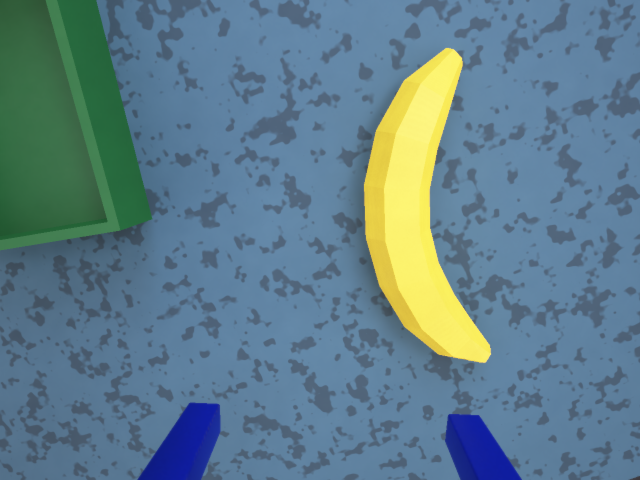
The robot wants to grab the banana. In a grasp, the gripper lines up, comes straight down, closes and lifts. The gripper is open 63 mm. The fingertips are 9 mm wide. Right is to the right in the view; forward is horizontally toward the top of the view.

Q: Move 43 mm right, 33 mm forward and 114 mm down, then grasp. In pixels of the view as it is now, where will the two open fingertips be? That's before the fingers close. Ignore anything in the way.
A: [352, 228] and [470, 232]

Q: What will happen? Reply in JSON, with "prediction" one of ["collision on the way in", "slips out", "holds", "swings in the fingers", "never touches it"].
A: {"prediction": "holds"}
